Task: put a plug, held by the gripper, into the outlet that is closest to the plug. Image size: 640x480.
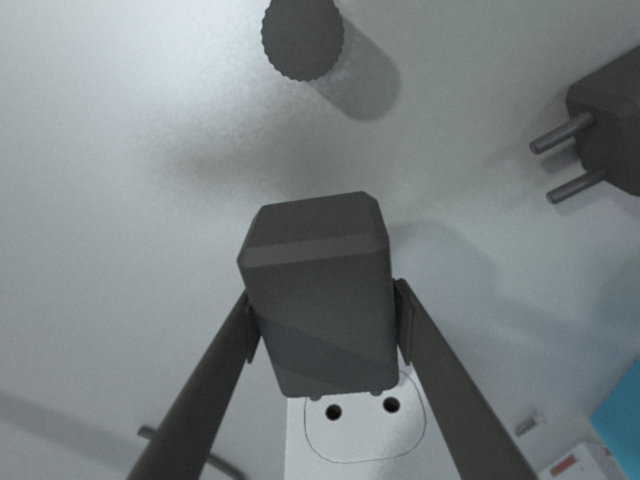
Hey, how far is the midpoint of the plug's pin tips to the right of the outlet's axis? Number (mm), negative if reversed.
-4.2
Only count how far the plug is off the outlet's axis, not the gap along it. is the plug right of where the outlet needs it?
no
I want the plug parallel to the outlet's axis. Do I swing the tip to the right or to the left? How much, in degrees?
right, 1 degree
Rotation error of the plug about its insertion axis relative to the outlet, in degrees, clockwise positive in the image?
+2
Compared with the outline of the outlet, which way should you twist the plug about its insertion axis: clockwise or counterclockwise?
Twist it counterclockwise.
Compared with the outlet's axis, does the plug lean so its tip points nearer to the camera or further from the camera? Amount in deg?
nearer, 3 degrees
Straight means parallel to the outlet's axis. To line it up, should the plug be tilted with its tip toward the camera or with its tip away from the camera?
Tilt it 3° with its tip away from the camera.
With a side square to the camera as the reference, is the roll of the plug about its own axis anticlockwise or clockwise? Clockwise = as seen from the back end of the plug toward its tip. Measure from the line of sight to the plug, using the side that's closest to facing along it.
clockwise
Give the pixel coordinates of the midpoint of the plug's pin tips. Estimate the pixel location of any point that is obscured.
(345, 393)
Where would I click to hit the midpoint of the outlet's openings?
(362, 408)
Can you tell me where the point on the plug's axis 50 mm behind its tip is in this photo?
(319, 263)
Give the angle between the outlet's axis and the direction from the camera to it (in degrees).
30 degrees
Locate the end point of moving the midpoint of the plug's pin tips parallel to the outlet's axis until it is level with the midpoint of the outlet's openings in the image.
(349, 410)
